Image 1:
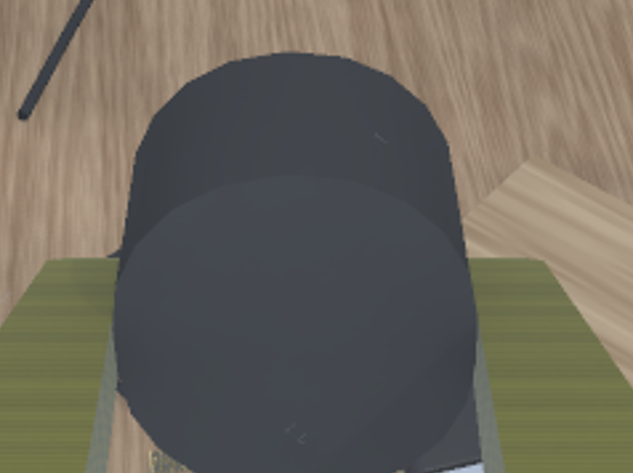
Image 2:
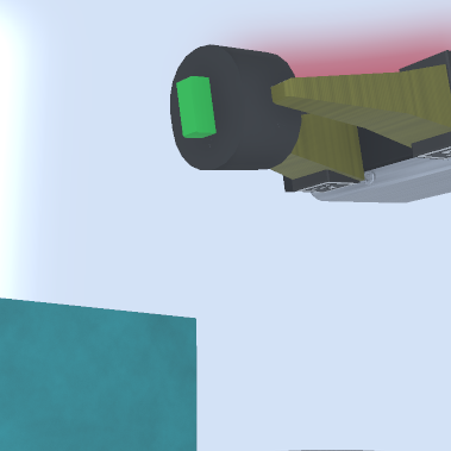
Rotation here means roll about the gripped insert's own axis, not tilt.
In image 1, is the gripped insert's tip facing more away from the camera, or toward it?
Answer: Away

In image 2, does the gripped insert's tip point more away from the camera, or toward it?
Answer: Toward
